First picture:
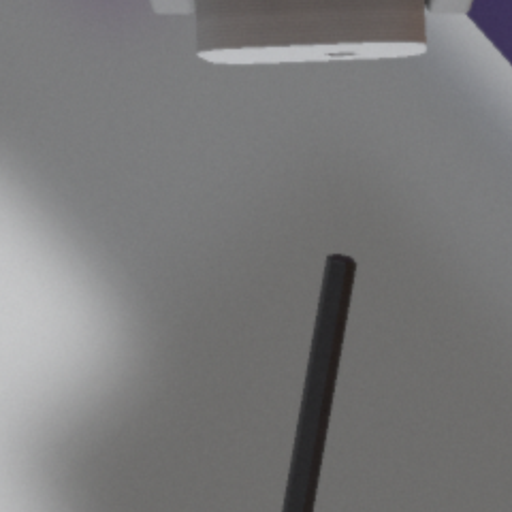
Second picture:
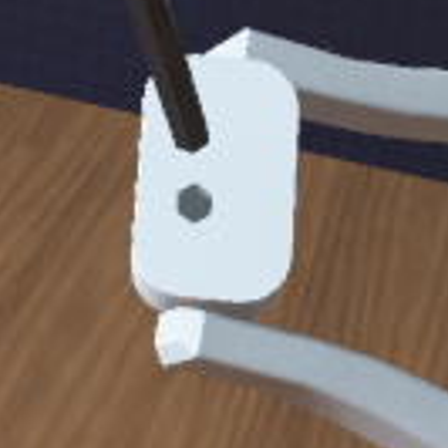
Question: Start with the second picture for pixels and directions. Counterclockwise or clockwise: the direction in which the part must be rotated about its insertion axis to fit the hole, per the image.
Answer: clockwise
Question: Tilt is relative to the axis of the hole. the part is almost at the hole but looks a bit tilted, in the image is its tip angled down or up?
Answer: its tip is angled down.
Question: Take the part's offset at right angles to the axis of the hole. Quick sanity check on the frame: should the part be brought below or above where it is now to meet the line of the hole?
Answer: Below
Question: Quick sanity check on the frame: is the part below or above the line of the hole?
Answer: Above
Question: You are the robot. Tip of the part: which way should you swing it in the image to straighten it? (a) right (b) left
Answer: b
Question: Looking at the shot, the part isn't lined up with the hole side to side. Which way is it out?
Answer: Left
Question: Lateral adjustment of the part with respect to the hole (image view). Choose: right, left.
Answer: Right
